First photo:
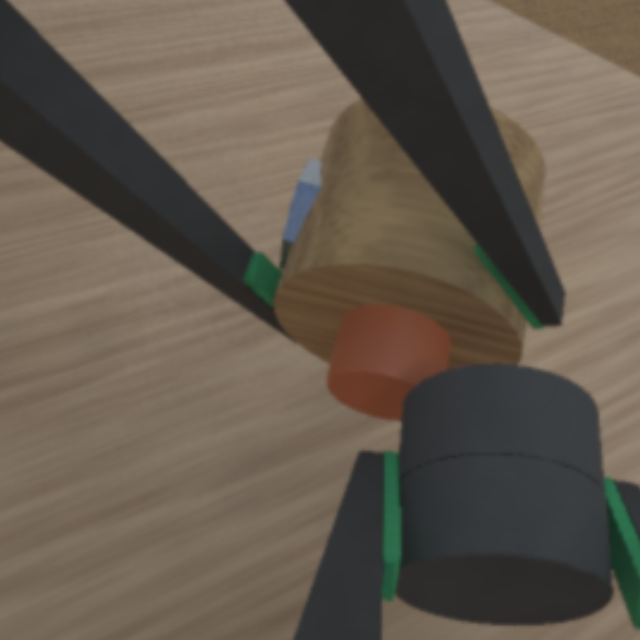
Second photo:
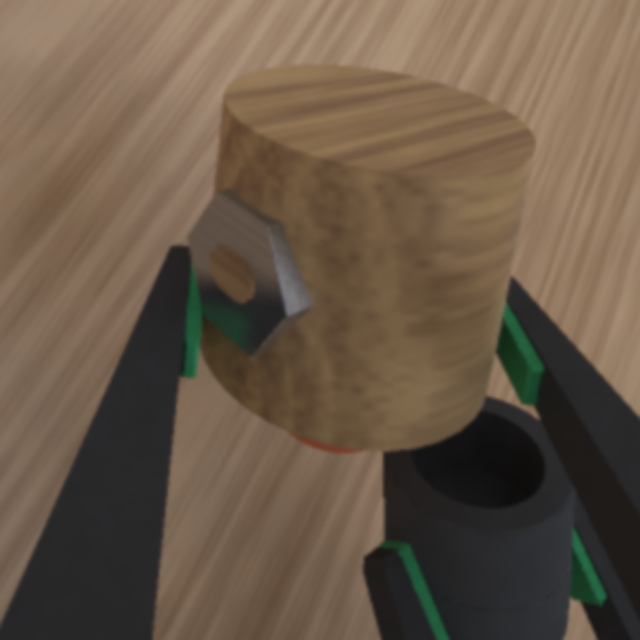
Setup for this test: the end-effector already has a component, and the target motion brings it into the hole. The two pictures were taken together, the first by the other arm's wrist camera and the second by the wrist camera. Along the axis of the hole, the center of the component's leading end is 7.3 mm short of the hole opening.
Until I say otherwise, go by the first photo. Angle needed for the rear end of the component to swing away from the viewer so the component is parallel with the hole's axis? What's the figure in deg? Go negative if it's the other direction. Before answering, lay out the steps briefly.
Tip at (381, 397)
30 mm back along its center line: (418, 239)
If it were straight, that would be at (395, 244)
The difference has a component of 7.8 px toward the viewer
At about 3.47 px/mm, that's 7.8 / 3.47 = 2.2 mm
Its rear end leans asin(2.2 / 30) = 4° that way, so its tip points away from the viewer
Final answer: +4
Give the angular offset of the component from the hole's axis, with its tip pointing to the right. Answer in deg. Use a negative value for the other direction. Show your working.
Tip at (381, 397)
30 mm back along its center line: (418, 239)
If it were straight, that would be at (395, 244)
The difference has a component of 22.8 px to the right
At about 5.65 px/mm, that's 22.8 / 5.65 = 4.0 mm
Its rear end leans asin(4.0 / 30) = 8° that way, so its tip points to the left
Final answer: -8
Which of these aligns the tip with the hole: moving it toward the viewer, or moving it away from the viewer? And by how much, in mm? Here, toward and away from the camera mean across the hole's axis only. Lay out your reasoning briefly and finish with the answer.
The first photo: tip at (381, 397), hole at (499, 412)
The second photo: tip at (330, 408), hole at (476, 454)
Let g be the gap along the axis, d the offset away from the first photo's camera, and s the offset to the right in the first photo
s ≈ -17.4 mm
In the first photo it looks 1.7 mm out along the axis: 0.89 g - 0.45 d - 0.03 s = 1.7
In the second photo it looks 2.7 mm out along the axis: 0.75 g + 0.46 d + 0.47 s = 2.7
Solving: g = 7.3 mm, d = 11.8 mm
Final answer: Toward, 11.8 mm
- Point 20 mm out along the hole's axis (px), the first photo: (498, 292)
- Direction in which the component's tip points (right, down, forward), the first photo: [-0.20, 0.79, -0.58]
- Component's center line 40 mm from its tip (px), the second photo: (369, 155)
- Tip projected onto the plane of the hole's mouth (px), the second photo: (331, 450)
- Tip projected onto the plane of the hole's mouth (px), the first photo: (377, 441)
